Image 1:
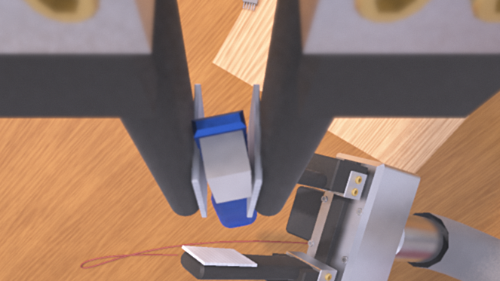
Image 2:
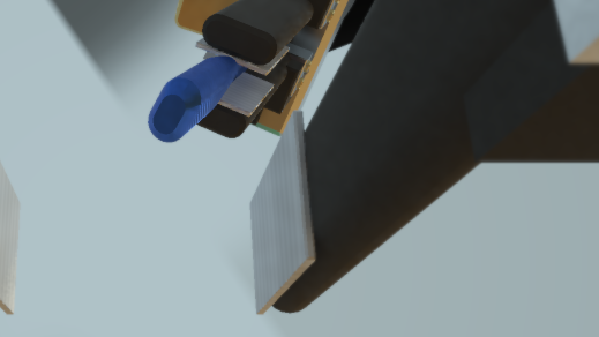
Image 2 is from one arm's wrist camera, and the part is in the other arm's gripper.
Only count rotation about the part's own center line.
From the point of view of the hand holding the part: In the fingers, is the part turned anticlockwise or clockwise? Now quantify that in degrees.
Anticlockwise, 10°
